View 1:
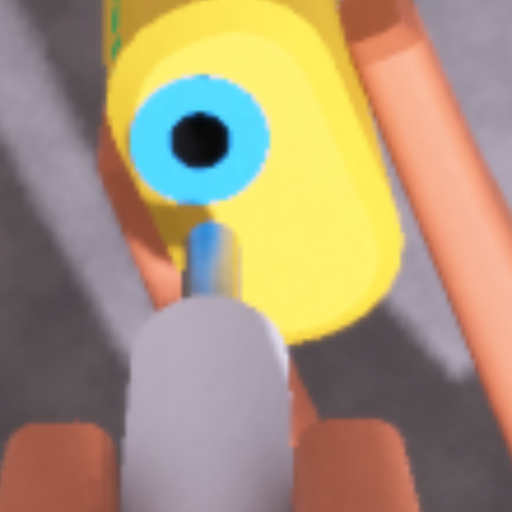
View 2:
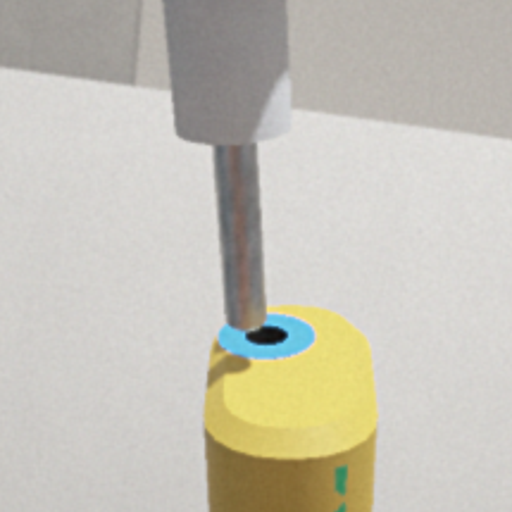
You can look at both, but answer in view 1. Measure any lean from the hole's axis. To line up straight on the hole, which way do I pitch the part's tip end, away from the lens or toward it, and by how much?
Toward the lens, 2°
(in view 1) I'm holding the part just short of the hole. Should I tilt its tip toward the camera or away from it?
Toward the camera.
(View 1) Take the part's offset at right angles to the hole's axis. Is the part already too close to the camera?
No
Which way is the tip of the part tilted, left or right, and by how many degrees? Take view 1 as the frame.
Right, 3 degrees
